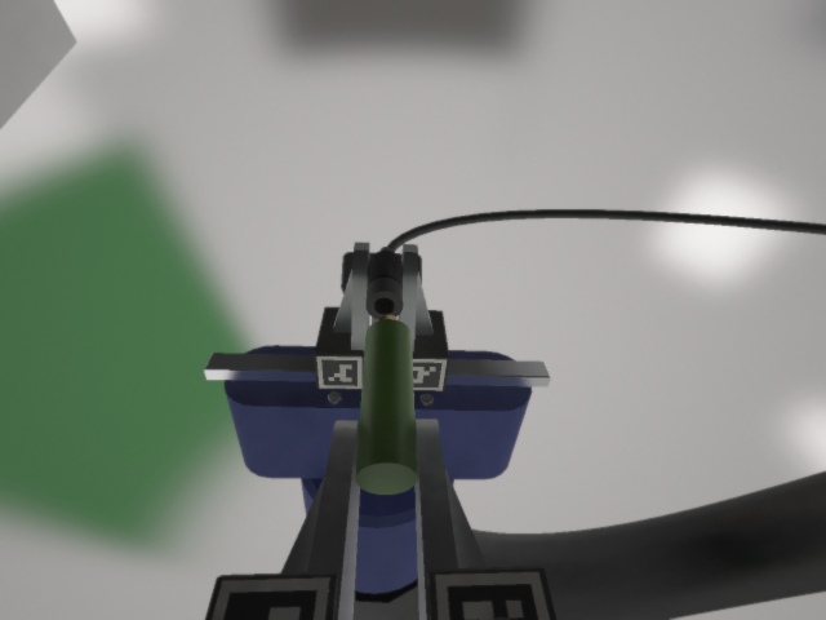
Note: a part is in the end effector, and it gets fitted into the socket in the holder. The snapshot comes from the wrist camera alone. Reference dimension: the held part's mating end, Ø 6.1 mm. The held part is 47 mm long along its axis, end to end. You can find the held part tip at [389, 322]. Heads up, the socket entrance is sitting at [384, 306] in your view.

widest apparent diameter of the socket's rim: 22 px
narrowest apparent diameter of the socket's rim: 17 px
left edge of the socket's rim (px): [373, 306]
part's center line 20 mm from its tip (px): [388, 376]
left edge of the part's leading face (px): [378, 322]
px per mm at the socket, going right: 3.4
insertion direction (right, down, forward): [-0.03, -0.64, 0.77]
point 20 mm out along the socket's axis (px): [382, 355]
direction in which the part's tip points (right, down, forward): [-0.03, -0.64, 0.77]
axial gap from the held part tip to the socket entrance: 7 mm
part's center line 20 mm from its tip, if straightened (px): [388, 376]
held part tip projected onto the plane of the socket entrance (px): [389, 306]

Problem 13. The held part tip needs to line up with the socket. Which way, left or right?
left

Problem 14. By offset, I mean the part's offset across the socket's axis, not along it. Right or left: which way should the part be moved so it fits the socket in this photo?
left
